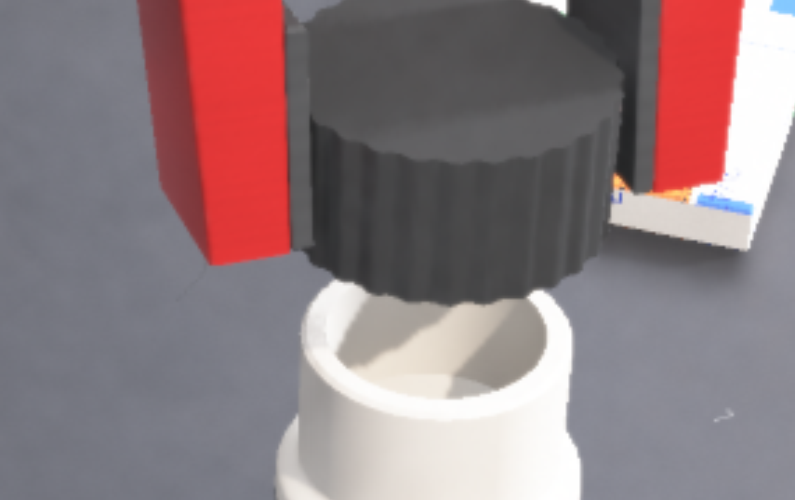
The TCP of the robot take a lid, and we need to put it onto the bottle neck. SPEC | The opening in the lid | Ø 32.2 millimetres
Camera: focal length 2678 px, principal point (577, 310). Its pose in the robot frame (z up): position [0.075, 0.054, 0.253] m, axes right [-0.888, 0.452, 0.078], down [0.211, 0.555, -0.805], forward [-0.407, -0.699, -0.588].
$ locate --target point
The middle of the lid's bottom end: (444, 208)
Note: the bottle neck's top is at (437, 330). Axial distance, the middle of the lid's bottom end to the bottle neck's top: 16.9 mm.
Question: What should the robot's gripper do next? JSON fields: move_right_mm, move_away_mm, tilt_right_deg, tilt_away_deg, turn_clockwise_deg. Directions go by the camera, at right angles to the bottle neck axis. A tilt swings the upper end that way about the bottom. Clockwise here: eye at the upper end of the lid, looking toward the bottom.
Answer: {"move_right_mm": 0.0, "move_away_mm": 0.0, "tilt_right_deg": 0, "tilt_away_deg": 0, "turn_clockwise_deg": 0}

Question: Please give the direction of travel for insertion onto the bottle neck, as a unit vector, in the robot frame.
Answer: [0.00, 0.00, -1.00]

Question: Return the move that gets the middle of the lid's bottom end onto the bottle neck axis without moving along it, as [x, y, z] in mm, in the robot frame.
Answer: [0.0, 0.0, 0.0]

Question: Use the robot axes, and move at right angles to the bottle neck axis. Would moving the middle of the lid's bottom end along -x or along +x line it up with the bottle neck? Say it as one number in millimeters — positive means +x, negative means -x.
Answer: 0.0

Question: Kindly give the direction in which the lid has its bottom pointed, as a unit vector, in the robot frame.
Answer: [0.00, 0.00, -1.00]
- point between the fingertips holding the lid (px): (444, 183)
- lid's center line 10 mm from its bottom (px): (449, 131)
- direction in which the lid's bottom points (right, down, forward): [-0.08, 0.80, 0.59]
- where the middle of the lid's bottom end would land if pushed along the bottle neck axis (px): (437, 330)
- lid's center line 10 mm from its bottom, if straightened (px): (449, 131)
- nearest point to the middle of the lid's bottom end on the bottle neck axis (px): (444, 208)
